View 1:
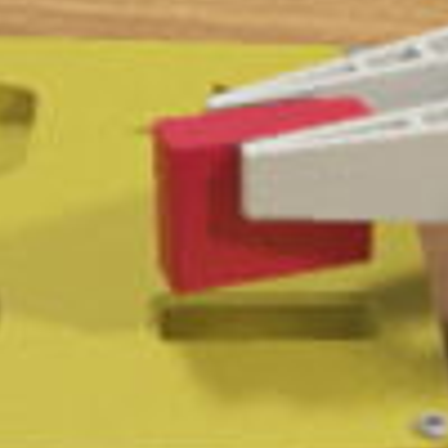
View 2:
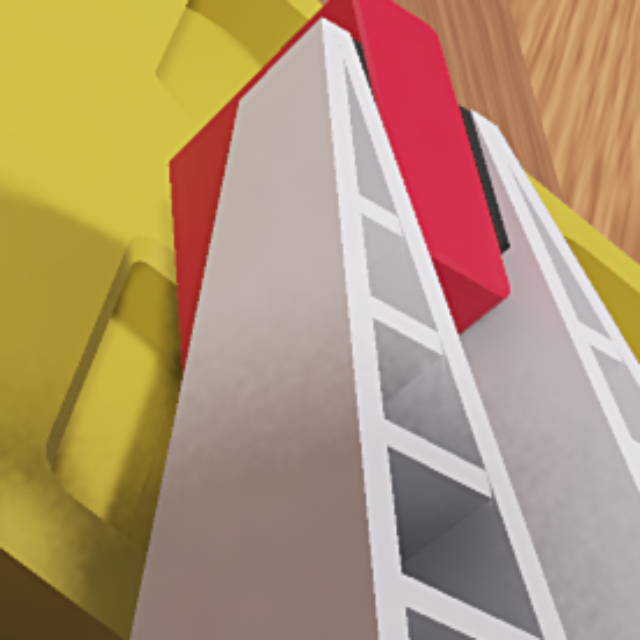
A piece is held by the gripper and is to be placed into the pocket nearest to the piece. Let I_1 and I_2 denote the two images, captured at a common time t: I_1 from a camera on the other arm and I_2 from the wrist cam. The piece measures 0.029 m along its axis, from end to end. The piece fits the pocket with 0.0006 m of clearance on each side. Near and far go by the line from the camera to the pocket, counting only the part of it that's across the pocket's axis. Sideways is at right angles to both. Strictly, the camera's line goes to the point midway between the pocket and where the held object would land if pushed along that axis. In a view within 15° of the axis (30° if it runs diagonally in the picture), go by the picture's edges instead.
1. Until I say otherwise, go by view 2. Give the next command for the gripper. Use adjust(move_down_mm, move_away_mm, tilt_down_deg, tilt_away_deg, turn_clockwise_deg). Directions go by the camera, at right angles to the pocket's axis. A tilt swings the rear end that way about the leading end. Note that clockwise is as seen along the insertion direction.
adjust(1.2, 0.3, -1, 0, 18)
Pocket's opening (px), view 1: (266, 315)
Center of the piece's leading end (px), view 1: (267, 263)
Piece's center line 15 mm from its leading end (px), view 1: (267, 191)
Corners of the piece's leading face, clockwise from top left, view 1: (157, 265), (350, 234), (373, 262), (175, 296)
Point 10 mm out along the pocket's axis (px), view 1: (266, 270)
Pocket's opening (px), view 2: (157, 383)
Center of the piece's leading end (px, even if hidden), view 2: (221, 307)
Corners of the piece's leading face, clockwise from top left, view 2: (168, 159), (249, 205), (283, 478), (187, 431)
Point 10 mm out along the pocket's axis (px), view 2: (218, 327)
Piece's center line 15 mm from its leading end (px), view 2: (323, 215)
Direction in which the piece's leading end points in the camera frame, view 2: [-0.58, 0.62, 0.52]
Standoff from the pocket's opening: 12.1 mm
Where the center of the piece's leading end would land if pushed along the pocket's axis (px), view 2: (147, 375)
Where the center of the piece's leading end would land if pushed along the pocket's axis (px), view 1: (266, 319)
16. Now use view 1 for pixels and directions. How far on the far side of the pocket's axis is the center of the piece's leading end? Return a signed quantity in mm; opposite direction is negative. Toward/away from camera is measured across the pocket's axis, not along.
-1.2
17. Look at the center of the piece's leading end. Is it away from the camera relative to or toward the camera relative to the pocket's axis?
Toward
